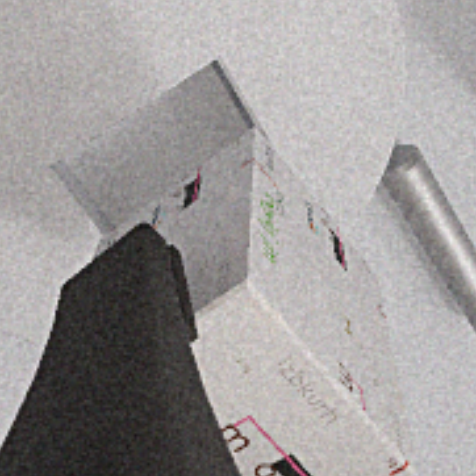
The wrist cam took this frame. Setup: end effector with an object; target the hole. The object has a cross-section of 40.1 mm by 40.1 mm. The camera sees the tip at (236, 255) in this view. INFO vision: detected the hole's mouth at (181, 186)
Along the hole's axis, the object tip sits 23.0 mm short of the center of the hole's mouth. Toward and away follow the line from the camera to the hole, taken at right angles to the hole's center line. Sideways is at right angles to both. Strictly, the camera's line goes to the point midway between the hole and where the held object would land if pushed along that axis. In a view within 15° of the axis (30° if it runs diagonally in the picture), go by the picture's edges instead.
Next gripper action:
Swing the object's rear end 15 deg right and 13 deg away from the camera, pivoting on its tip. Roll it 9 deg clockwise, as seen from its rear end. Shift the object 2.9 mm left and 7.1 mm towards the camera. Then slide it straight in.
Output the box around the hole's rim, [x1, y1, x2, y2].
[51, 60, 300, 297]
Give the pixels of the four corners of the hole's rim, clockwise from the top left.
(51, 170), (217, 60), (300, 201), (149, 297)
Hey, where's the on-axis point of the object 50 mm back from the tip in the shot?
(226, 403)
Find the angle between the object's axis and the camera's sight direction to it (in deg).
28 deg
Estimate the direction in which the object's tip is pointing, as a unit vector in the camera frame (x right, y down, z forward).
[0.12, -0.45, 0.88]
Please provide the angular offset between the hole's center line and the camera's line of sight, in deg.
31 deg
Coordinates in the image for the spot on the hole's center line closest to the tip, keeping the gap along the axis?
(210, 238)
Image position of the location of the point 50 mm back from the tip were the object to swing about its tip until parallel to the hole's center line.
(332, 416)
